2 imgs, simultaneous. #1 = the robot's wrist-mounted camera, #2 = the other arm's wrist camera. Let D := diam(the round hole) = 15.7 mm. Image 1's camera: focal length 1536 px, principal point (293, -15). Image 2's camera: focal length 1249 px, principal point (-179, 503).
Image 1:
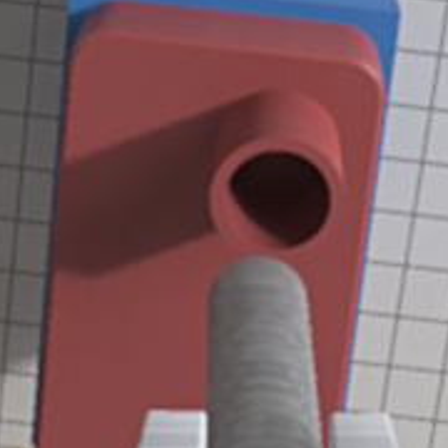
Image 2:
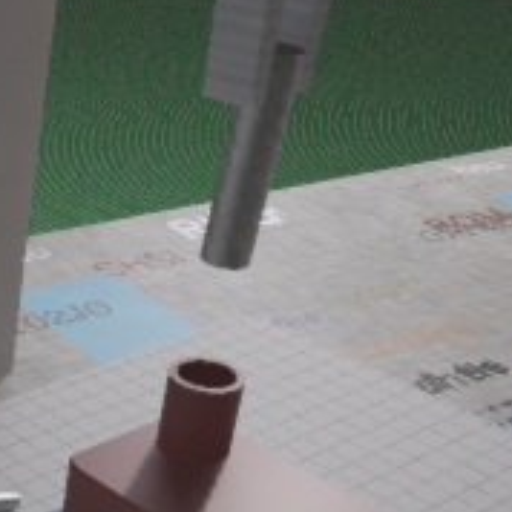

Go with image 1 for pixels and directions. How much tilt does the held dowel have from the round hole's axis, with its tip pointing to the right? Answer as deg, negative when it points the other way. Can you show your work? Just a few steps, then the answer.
Tip at (257, 301)
30 mm back along its center line: (262, 435)
If it were straight, that would be at (253, 427)
The difference has a component of 9.4 px to the right
At about 9.43 px/mm, that's 9.4 / 9.43 = 1.0 mm
Its back end leans asin(1.0 / 30) = 2° that way, so its tip points to the left
=> -2
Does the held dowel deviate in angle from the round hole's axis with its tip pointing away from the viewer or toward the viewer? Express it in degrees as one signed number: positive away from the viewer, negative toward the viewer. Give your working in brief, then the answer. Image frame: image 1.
Tip at (257, 301)
30 mm back along its center line: (262, 435)
If it were straight, that would be at (253, 427)
The difference has a component of 8.1 px away from the viewer
At about 8.46 px/mm, that's 8.1 / 8.46 = 1.0 mm
Its back end leans asin(1.0 / 30) = 2° that way, so its tip points toward the viewer
=> -2
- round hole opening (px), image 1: (277, 200)
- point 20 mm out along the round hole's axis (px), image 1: (277, 258)
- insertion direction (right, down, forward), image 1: [-0.01, -0.25, 0.97]
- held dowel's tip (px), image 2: (224, 259)
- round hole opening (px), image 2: (207, 374)
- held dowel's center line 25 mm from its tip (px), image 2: (249, 160)
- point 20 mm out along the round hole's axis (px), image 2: (221, 304)
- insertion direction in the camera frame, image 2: [0.00, 0.83, 0.57]
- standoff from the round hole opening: 32.9 mm
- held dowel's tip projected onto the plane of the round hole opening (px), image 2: (201, 376)
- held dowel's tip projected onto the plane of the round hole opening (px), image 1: (260, 200)
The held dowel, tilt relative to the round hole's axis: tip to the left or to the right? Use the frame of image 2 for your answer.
left
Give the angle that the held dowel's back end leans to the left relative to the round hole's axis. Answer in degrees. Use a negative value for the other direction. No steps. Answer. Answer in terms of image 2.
-3
